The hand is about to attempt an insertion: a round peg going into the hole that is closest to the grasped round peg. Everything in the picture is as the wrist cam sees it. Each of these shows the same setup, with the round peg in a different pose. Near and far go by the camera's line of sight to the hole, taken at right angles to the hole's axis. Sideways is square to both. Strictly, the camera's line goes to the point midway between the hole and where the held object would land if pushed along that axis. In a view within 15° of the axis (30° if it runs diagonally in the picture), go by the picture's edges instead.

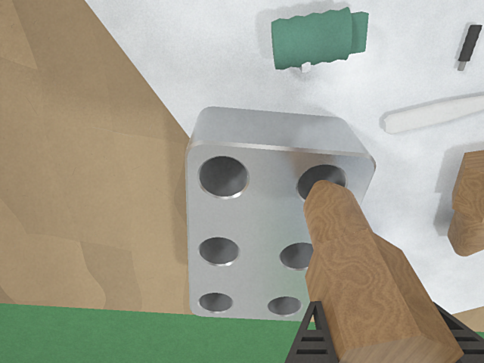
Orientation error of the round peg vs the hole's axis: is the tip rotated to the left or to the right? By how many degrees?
0°
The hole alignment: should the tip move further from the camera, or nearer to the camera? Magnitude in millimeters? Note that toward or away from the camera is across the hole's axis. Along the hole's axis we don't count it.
0.2 mm further
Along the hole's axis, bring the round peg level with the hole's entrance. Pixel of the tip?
[321, 185]

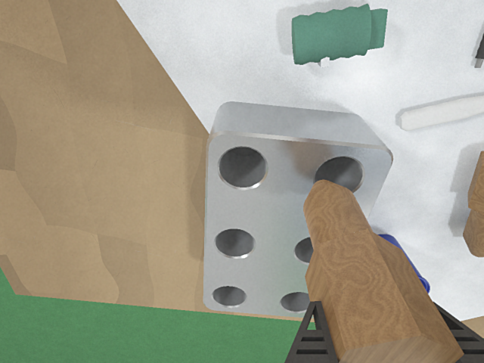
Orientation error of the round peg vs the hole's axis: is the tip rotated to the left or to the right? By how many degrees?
1° left
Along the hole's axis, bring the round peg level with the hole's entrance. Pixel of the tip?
[319, 180]

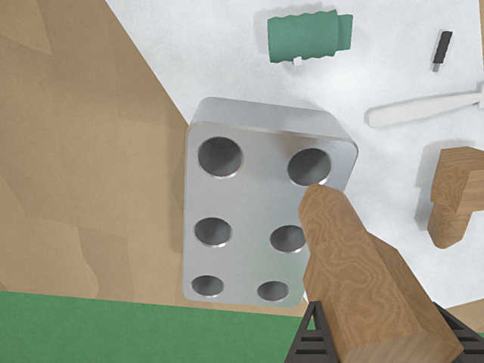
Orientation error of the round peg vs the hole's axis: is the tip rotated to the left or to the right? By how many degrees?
2° left
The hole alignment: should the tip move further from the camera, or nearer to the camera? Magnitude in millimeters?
2.8 mm nearer
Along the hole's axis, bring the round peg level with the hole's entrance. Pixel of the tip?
[308, 172]

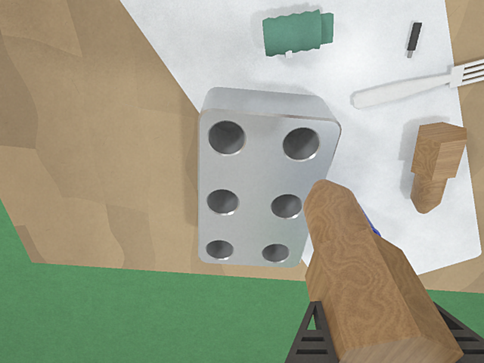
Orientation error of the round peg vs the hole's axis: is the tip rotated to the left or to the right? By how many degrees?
0°
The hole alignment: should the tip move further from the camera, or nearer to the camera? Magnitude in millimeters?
5.2 mm further
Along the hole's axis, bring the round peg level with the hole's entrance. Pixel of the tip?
[303, 138]

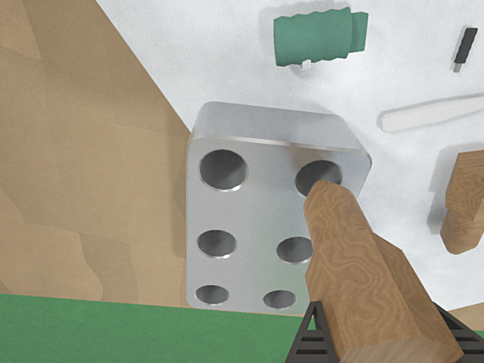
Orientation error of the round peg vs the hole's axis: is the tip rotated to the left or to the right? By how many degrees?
0°
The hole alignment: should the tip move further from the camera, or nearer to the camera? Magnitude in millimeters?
0.2 mm further
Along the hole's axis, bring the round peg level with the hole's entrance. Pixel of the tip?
[319, 180]

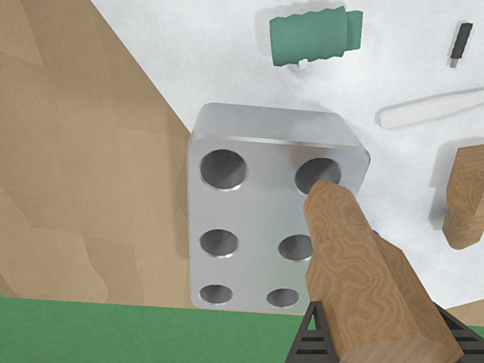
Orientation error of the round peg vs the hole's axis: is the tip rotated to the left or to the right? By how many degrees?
0°
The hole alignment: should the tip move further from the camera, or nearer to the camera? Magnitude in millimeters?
0.0 mm
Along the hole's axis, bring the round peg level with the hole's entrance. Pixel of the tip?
[318, 178]

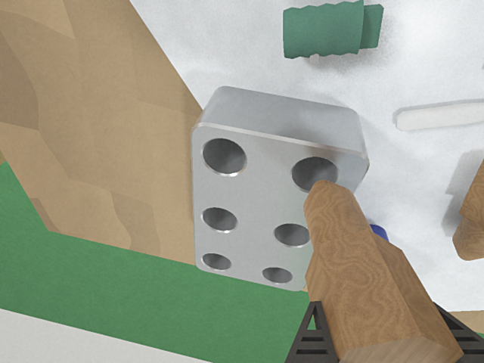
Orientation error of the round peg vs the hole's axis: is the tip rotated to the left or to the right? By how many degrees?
12° left
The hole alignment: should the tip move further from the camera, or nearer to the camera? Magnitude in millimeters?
1.5 mm further
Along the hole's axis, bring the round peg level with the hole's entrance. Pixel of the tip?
[321, 174]

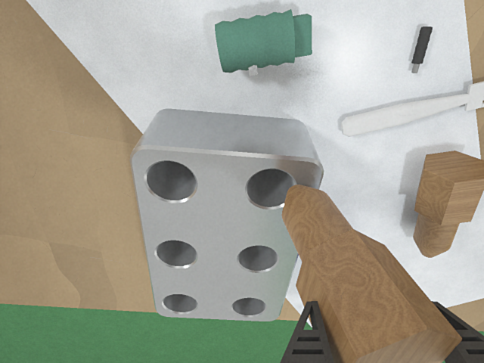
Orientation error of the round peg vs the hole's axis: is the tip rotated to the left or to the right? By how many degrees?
11° left
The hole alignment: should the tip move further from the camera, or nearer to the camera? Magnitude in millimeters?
4.5 mm nearer
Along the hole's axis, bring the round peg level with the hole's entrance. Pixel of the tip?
[295, 191]
